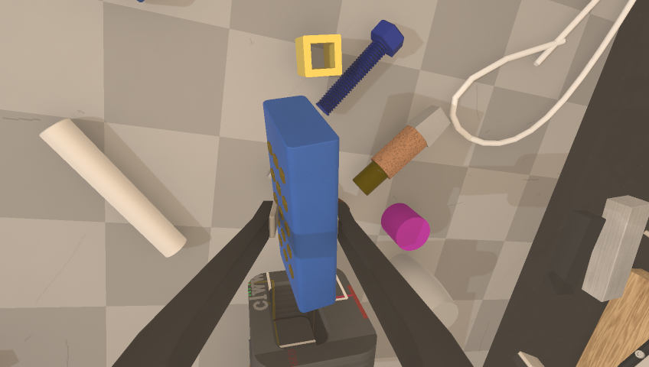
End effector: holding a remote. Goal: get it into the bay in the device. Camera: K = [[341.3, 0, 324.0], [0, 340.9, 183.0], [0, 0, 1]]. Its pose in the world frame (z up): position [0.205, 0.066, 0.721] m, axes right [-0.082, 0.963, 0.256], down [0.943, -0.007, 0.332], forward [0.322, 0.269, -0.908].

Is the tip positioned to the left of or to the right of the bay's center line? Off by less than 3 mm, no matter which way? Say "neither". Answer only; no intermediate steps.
right
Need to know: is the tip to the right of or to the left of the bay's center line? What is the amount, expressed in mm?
right, 4 mm
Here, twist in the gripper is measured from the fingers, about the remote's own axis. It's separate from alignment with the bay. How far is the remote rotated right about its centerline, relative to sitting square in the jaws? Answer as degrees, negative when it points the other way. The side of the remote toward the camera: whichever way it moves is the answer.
18
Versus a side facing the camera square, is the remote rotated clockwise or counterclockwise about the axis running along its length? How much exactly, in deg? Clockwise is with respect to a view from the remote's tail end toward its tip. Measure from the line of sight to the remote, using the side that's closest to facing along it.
counterclockwise, 14°
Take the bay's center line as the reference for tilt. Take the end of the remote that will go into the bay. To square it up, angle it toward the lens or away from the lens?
Toward the lens
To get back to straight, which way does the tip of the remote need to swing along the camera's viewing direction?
Toward the camera
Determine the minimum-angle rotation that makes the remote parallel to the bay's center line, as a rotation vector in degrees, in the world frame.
[1, -15, -7]
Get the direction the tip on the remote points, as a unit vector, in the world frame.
[0.95, 0.16, -0.26]
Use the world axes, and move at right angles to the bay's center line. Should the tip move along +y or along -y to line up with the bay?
-y
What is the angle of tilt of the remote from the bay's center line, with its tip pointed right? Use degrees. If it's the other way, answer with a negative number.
3
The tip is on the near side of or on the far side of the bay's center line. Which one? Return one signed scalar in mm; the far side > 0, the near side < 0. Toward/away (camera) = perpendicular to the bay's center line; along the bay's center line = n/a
5
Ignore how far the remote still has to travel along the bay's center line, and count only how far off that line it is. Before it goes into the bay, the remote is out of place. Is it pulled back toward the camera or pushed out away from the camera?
Pushed out
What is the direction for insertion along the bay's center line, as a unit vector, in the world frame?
[1.00, 0.05, 0.00]
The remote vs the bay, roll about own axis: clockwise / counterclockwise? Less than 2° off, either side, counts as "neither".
counterclockwise
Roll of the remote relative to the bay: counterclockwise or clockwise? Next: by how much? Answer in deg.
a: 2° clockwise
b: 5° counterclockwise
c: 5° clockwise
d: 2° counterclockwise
b
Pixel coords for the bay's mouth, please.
[295, 309]
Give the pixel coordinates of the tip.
[306, 275]
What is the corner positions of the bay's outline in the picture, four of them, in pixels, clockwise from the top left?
[267, 284], [308, 279], [330, 340], [278, 349]
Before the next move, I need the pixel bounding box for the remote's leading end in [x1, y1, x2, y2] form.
[279, 243, 337, 314]
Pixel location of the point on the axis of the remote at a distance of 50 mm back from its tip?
[301, 190]
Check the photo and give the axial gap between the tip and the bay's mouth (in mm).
15 mm
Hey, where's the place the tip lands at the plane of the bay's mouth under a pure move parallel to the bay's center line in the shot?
[305, 302]
